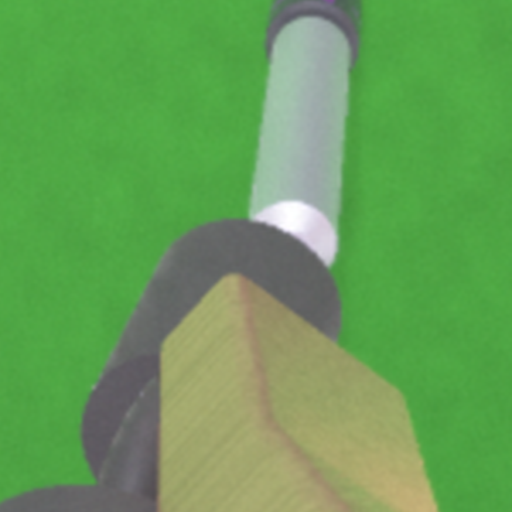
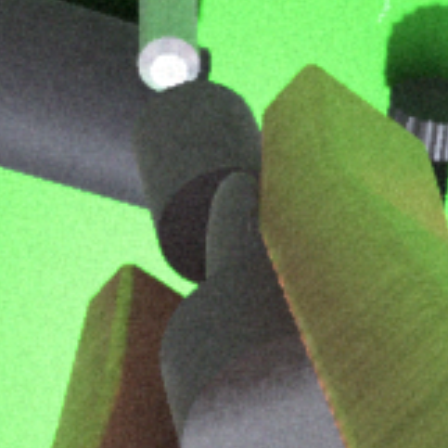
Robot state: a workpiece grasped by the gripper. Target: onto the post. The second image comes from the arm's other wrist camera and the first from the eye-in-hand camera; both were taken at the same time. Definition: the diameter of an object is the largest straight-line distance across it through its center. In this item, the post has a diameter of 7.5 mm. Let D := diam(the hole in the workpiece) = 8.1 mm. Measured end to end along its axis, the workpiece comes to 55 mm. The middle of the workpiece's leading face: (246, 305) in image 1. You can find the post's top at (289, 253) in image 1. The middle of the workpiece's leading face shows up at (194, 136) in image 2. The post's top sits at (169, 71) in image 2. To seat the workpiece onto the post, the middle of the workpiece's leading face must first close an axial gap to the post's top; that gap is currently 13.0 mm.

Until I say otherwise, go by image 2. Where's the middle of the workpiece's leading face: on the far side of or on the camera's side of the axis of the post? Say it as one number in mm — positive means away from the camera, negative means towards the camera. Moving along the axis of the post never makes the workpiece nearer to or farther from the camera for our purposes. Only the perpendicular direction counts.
+2
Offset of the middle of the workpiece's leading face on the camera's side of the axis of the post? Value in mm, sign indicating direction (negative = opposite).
-2
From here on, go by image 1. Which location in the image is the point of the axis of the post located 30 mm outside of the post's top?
(269, 444)
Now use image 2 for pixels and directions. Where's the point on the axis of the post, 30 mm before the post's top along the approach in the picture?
(171, 199)
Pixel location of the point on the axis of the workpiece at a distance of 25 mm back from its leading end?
(235, 250)
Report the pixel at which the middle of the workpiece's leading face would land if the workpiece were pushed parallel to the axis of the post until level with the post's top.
(191, 85)
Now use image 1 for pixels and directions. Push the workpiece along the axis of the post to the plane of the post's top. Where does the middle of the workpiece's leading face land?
(256, 229)
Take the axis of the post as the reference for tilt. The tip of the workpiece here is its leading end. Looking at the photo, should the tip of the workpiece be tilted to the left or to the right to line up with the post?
To the left.
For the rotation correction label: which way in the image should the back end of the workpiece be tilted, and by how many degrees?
Right, 8.3°
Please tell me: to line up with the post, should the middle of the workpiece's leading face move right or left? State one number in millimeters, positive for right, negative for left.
+3
